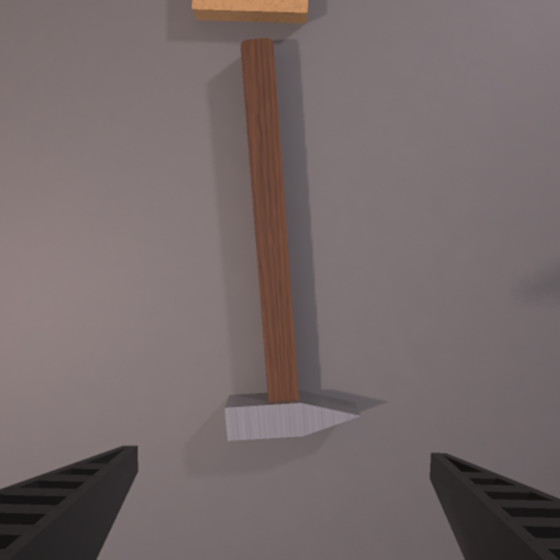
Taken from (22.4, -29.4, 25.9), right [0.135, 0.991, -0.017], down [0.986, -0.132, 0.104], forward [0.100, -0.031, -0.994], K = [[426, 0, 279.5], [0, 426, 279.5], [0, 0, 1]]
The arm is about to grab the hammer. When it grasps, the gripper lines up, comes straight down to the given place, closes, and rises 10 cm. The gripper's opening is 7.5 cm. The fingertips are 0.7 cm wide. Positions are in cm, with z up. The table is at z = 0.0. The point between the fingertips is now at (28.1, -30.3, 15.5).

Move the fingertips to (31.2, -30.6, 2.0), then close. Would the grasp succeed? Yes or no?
No
